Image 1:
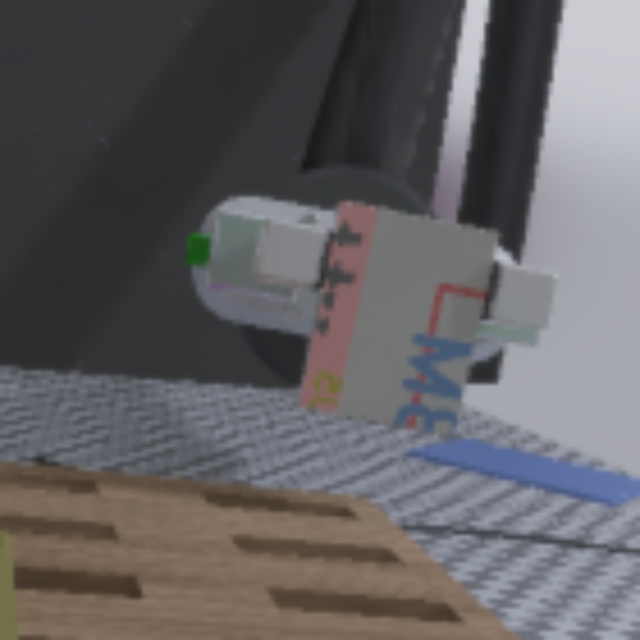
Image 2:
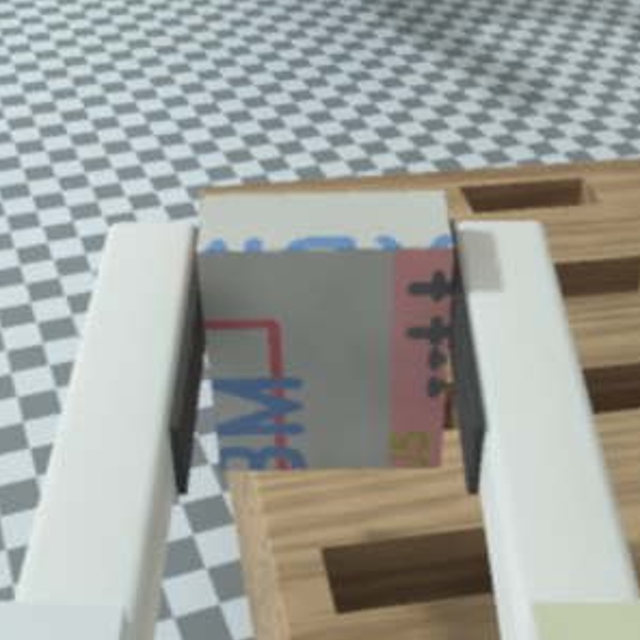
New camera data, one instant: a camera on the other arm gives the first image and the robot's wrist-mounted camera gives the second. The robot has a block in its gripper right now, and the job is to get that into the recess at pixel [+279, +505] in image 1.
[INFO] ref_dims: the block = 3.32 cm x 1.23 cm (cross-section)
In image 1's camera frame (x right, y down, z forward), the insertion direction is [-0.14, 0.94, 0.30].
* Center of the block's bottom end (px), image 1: (373, 420)
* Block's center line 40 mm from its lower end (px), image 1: (414, 231)
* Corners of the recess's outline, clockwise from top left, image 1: (199, 491), (345, 504), (360, 519), (209, 505)
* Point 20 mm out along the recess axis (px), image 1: (292, 415)
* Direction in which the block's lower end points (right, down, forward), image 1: [-0.20, 0.96, 0.20]
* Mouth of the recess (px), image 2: (431, 566)
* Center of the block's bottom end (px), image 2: (330, 438)
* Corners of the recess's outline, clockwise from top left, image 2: (319, 547), (517, 522), (546, 585), (336, 615)
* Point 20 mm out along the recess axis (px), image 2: (442, 474)
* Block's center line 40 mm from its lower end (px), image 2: (325, 235)
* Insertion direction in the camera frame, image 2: [-0.04, 0.88, 0.48]
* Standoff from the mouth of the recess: 22.1 mm
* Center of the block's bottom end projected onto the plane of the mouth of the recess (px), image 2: (324, 540)
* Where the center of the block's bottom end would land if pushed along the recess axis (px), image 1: (357, 520)
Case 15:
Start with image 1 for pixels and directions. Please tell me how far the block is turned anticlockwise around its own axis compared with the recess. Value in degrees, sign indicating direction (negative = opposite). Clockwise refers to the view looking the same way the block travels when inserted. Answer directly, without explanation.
-11
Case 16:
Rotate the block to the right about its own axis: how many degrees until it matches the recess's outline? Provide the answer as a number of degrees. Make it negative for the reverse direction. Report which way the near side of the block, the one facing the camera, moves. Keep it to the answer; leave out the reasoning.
11
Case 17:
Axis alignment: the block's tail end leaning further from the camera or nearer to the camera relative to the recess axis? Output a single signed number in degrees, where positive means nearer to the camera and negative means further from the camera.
-6
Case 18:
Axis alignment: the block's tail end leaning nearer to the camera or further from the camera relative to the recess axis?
Further
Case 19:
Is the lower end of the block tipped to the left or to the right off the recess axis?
Left
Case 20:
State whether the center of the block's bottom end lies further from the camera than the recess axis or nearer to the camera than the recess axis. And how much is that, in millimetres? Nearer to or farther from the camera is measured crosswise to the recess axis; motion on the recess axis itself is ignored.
Nearer, 3.4 mm
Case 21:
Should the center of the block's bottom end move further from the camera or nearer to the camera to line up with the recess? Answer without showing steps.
Further
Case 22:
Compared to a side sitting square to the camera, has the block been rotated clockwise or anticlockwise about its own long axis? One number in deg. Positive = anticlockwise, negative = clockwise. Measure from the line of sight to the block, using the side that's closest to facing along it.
6
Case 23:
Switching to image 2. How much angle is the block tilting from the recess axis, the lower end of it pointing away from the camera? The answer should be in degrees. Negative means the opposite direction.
6
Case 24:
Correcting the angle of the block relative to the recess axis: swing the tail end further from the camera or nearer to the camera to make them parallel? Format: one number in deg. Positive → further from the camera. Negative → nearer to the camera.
6
